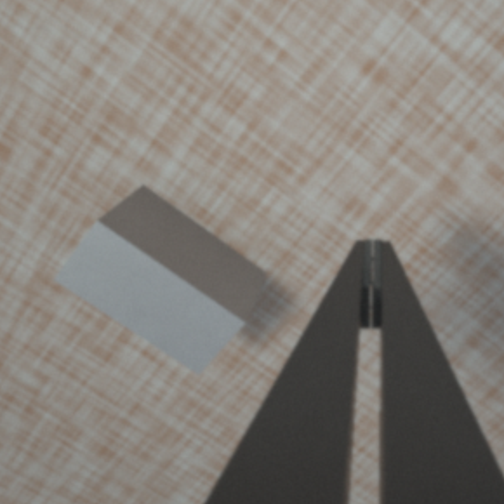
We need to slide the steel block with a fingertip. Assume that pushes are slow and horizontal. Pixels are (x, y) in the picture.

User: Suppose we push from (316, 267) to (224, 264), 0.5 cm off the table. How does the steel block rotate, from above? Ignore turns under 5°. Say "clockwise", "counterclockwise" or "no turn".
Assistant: clockwise
